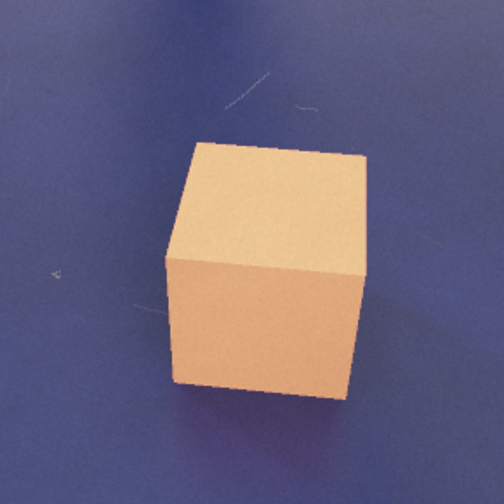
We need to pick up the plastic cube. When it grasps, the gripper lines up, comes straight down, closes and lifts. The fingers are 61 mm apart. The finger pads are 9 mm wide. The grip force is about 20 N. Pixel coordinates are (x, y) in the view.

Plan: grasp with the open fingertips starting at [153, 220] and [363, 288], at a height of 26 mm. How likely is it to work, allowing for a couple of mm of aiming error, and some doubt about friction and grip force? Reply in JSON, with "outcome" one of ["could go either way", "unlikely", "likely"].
{"outcome": "could go either way"}
